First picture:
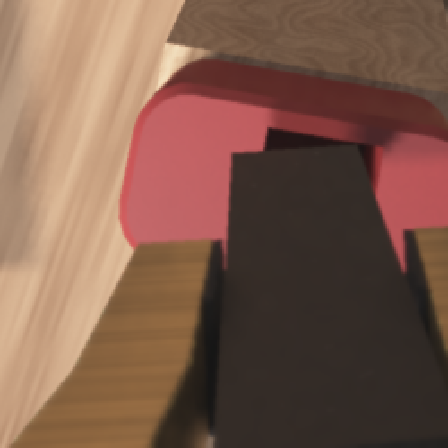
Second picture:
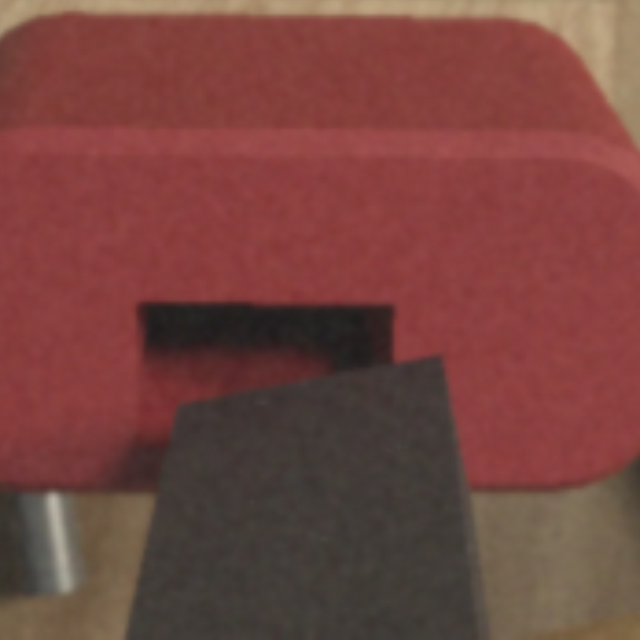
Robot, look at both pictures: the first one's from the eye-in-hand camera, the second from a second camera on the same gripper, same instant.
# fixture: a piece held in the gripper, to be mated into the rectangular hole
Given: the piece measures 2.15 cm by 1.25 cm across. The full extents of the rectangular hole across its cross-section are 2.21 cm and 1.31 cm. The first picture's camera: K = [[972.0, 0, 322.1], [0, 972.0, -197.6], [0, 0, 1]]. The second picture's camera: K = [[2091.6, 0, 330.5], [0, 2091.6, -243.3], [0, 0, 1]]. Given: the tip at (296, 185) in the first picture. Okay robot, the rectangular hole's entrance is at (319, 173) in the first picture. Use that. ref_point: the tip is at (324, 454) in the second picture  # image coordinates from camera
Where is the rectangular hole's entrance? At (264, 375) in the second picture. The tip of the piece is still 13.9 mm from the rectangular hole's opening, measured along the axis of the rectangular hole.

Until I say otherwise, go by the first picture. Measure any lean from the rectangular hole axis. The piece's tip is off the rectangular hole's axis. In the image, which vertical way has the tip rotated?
Up

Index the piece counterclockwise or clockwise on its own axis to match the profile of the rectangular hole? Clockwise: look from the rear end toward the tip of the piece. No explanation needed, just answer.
clockwise

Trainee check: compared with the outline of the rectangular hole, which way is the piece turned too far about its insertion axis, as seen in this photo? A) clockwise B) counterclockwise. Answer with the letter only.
B

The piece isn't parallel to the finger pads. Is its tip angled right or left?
left

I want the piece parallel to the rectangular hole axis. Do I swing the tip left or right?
right

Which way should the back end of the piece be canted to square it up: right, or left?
It should be canted left.

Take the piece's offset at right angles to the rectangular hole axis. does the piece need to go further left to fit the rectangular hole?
no

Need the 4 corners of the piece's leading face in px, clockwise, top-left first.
(231, 152), (356, 144), (360, 218), (234, 227)

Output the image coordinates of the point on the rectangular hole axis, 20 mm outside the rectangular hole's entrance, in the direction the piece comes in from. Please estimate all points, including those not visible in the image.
(322, 202)

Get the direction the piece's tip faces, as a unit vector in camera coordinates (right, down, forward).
[-0.07, 0.05, 1.00]

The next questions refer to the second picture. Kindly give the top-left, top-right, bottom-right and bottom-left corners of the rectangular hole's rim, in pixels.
(137, 302), (394, 302), (390, 447), (134, 448)

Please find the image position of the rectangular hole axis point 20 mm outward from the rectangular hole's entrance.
(270, 486)

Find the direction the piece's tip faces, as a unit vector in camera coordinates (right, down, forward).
[0.01, -0.06, 1.00]

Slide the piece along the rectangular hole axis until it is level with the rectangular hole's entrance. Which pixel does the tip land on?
(316, 380)

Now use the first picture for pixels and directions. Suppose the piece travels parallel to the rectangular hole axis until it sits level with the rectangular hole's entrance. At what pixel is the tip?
(296, 166)

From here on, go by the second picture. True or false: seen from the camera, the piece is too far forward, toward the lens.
False
